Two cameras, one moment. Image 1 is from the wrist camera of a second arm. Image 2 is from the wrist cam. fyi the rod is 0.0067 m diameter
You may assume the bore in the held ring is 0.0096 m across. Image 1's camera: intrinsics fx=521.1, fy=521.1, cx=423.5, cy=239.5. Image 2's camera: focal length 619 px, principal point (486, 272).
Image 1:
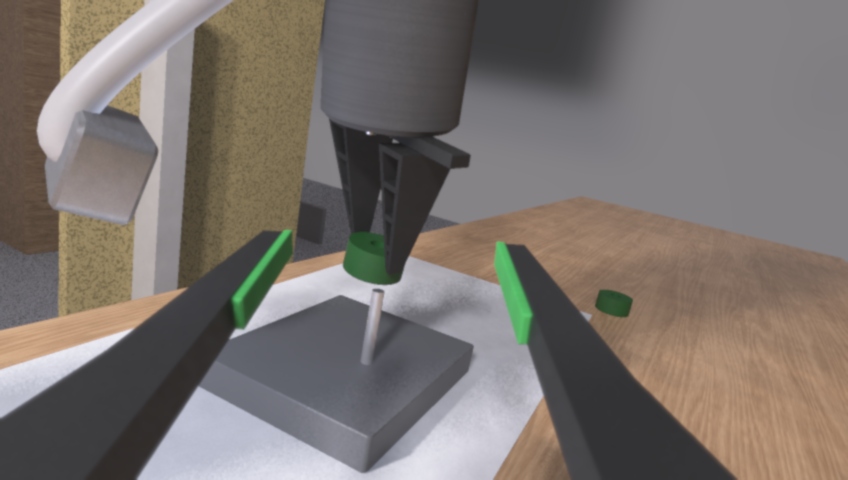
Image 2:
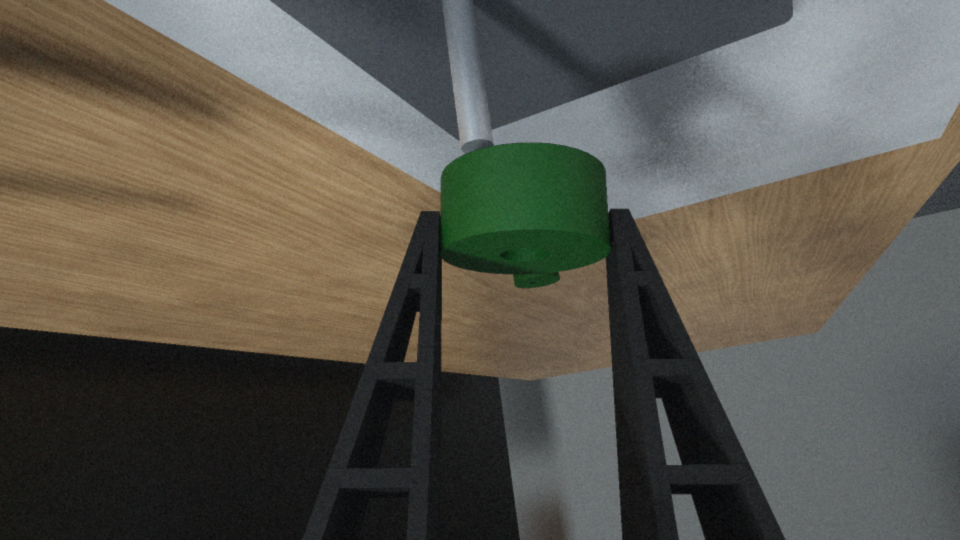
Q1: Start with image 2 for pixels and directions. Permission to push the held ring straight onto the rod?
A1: No. Swing the held ring's tail end 7 deg to the right, pivoting on its leading end. Shift the held ring 8.1 mm to the left. Then slide it straight on.
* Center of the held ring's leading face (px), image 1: (372, 271)
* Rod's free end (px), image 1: (378, 290)
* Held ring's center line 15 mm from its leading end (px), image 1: (378, 246)
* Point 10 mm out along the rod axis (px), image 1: (381, 273)
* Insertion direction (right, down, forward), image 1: [-0.18, 0.95, 0.24]
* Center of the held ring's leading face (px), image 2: (522, 177)
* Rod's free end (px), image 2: (477, 147)
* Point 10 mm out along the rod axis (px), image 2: (483, 192)
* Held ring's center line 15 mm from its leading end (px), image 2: (524, 250)
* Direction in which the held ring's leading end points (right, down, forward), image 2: [-0.01, -0.97, 0.24]
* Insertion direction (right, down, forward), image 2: [-0.13, -0.96, 0.26]
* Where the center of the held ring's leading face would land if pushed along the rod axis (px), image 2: (517, 141)
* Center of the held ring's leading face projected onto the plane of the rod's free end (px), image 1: (369, 285)

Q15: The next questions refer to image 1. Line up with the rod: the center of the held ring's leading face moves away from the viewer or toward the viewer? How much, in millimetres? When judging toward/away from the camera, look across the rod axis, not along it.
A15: Toward, 6.4 mm

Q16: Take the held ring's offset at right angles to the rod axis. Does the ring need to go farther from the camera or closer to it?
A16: Closer to the camera, by 6.4 mm.

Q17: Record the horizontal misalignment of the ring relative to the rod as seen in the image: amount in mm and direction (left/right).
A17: 5.0 mm left

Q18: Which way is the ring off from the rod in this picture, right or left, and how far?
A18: Left, 5.0 mm
